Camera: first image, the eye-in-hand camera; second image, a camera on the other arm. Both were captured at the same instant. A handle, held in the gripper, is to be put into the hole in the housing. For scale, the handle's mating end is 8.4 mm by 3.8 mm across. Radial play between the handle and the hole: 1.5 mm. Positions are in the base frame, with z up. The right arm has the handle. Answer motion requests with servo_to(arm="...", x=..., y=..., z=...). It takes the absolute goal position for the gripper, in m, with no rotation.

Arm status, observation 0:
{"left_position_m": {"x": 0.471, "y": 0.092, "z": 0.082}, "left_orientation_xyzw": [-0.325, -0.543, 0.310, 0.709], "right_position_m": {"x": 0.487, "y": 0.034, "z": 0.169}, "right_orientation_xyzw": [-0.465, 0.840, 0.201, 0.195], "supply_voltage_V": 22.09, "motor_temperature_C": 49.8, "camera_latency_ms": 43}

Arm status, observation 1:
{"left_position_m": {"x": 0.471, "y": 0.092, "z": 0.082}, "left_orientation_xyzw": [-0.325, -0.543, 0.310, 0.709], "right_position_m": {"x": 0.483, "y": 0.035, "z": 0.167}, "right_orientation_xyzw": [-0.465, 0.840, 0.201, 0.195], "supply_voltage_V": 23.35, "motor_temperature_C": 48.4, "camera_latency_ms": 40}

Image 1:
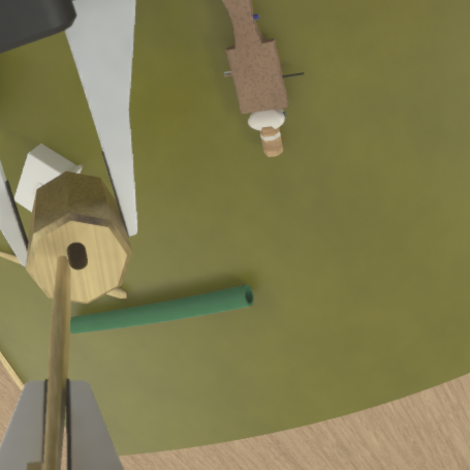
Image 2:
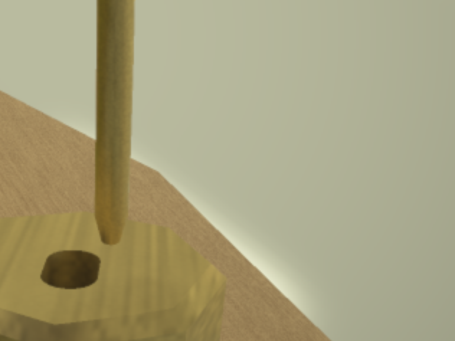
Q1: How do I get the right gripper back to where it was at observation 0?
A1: servo_to(arm="right", x=0.487, y=0.034, z=0.169)
